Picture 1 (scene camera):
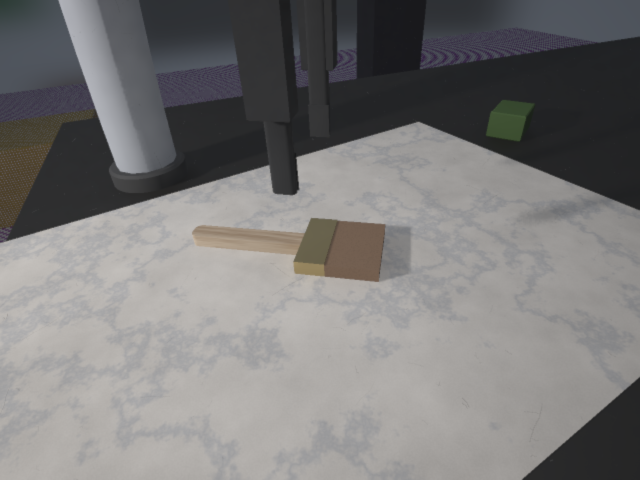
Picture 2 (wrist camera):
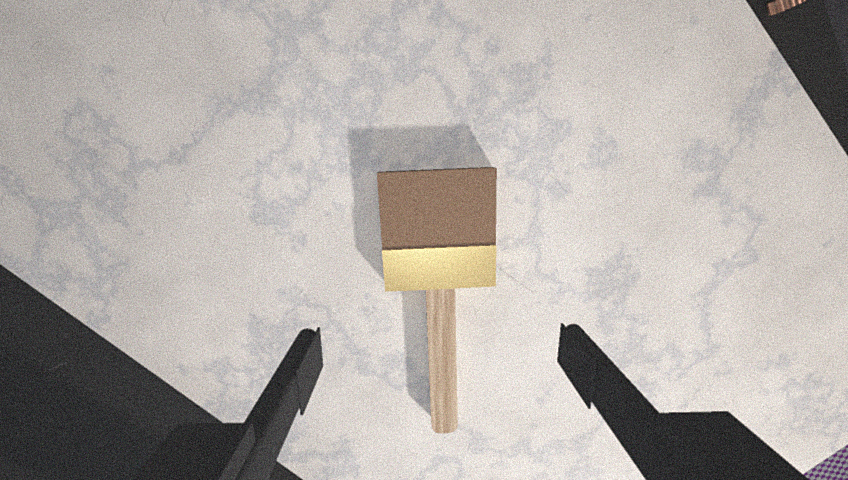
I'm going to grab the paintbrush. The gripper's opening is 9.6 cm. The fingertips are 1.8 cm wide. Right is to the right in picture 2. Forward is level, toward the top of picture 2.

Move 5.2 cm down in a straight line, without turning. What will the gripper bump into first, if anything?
Nothing
